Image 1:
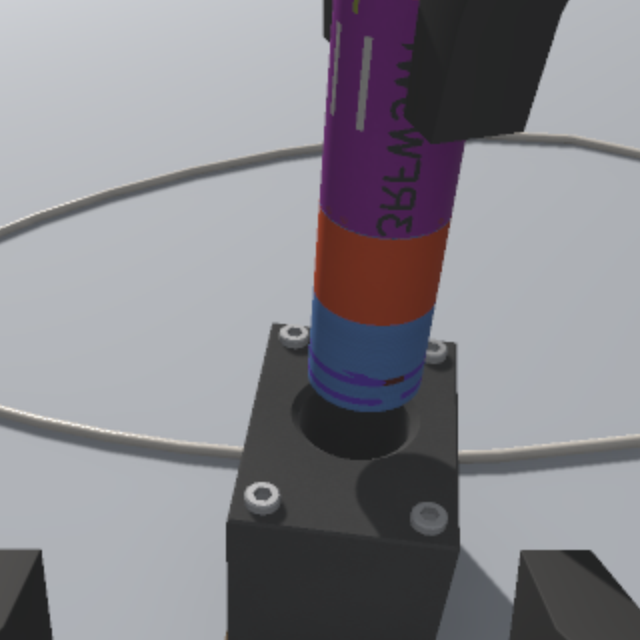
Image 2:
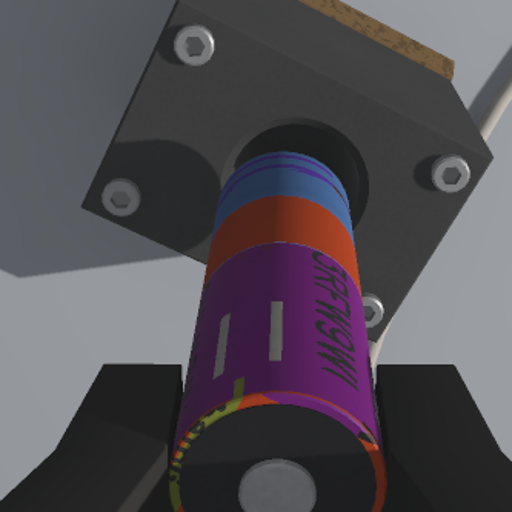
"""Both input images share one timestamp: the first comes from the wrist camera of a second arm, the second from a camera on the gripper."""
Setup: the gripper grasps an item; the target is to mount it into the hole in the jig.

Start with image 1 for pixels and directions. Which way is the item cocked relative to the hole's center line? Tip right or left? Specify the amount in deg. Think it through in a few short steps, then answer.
Tip at [364, 375]
50 mm back along its center line: [397, 113]
If it were straight, that would be at [398, 112]
The difference has a component of 1.2 px left
At about 6.86 px/mm, that's 1.2 / 6.86 = 0.2 mm
Its back end leans asin(0.2 / 50) = 0° that way
Answer: 0 degrees

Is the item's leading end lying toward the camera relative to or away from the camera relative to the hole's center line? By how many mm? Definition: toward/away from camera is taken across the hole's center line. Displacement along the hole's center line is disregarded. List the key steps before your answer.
Image 1: tip at [364, 375], hole at [355, 414]
Image 2: tip at [283, 213], hole at [294, 189]
Let g be the gap along the axis, d the offset away from image 1's camera, and s the offset to the right in image 1
s ≈ 0.7 mm
In image 1 it looks 7.4 mm out along the axis: 0.75 g + 0.67 d = 7.4
In image 2 it looks -1.9 mm across the axis (right is positive): 0.87 d - 0.49 s = -1.9
Solving: g = 11.5 mm, d = -1.8 mm
Answer: Toward, 1.8 mm

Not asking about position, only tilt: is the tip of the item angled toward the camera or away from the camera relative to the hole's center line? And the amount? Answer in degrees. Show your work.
If it were straight, the item would be seen about 51° from end-on
It's seen about 50° from end-on
Its back end leans 51 - 50 = 1° toward the camera, so its tip points away from the camera
Answer: Away, 1 degree

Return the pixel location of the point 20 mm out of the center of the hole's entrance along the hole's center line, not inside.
[366, 331]

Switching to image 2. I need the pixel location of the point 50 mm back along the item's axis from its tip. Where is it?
[279, 378]

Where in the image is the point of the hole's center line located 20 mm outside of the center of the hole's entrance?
[295, 236]

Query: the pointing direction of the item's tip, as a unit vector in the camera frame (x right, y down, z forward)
[0.01, -0.41, 0.91]

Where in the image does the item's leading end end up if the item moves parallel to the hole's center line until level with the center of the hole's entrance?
[283, 187]

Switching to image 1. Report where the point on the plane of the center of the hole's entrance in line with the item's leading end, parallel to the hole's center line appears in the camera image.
[358, 421]
